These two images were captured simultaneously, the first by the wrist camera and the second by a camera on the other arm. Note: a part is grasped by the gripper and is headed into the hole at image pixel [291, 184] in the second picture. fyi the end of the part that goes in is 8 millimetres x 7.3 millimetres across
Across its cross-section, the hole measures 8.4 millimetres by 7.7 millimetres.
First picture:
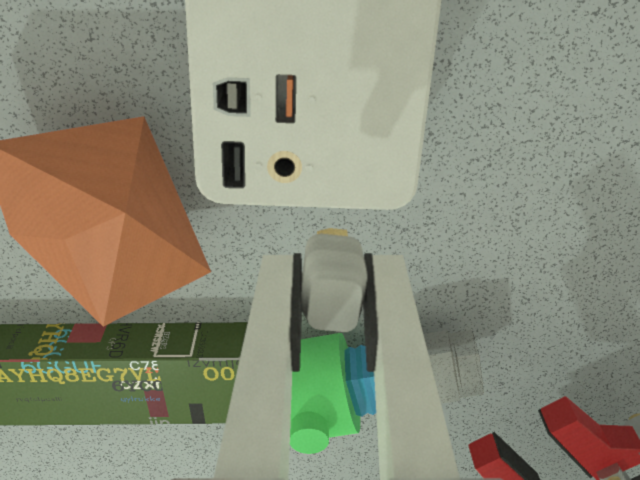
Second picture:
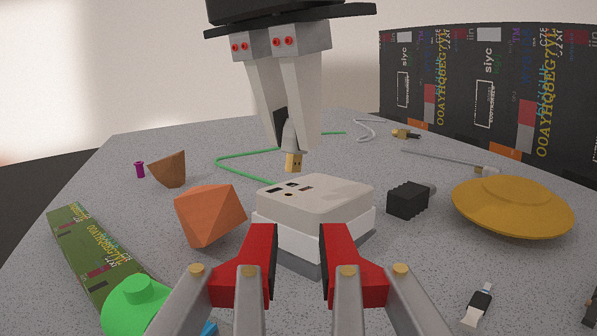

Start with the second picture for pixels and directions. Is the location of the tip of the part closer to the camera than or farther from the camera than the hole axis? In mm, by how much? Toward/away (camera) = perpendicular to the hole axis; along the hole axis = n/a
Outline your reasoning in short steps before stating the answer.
The second picture: leading end at (292,171), hole at (291,184)
The first picture: leading end at (330,242), hole at (231,97)
Let g be the gap along the axis, d the offset away from the second picture's camera, and s the offset to the right in the second picture
s ≈ -0.1 mm
In the second picture it looks 8.0 mm out along the axis: 0.95 g + 0.3 d = 8.0
In the first picture it looks 35.1 mm across the axis (right is positive): -0.89 d + 0.46 s = 35.1
Solving: g = 20.9 mm, d = -39.5 mm
Answer: 39.5 mm closer

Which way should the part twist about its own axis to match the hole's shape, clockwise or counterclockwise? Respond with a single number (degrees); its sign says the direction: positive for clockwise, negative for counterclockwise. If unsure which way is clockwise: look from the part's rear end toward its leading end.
-4

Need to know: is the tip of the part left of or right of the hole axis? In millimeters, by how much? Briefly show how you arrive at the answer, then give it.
Leading end at (292,171), hole at (291,184)
Gap along the axis ≈ 21.0 mm
Pushed straight in, it lands at (291,203)
Its miss has a component of 0.1 px left
Scale that way ≈ 1.43 px/mm
Offset = 0.1 / 1.43 = 0.1 mm
Answer: 0.1 mm left

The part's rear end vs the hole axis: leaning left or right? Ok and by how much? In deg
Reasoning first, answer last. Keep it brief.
Leading end at (292,171)
20 mm back along its center line: (295,139)
If it were straight, that would be at (292,139)
The difference has a component of 2.7 px right
At about 1.64 px/mm, that's 2.7 / 1.64 = 1.6 mm
Its rear end leans asin(1.6 / 20) = 5° that way, so its leading end points left
Answer: 5° right

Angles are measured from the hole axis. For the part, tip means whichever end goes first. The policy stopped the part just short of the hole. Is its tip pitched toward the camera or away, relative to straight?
Its tip is pitched toward the camera.
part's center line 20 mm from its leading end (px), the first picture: (332,278)
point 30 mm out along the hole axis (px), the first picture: (215,140)
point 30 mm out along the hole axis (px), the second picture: (292,145)
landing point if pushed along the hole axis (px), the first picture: (329,204)
